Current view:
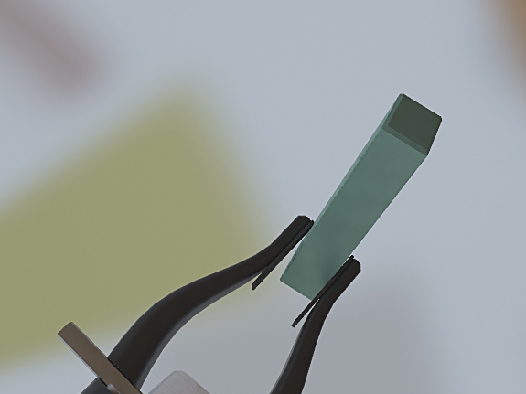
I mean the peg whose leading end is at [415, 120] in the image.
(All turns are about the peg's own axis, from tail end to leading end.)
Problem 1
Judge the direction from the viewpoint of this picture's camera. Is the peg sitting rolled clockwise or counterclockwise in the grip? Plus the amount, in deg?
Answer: 12 degrees counterclockwise
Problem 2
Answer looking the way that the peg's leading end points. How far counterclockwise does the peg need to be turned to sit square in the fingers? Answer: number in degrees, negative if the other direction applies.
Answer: 12
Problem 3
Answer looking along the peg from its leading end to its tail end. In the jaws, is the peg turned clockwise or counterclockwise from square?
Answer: Counterclockwise
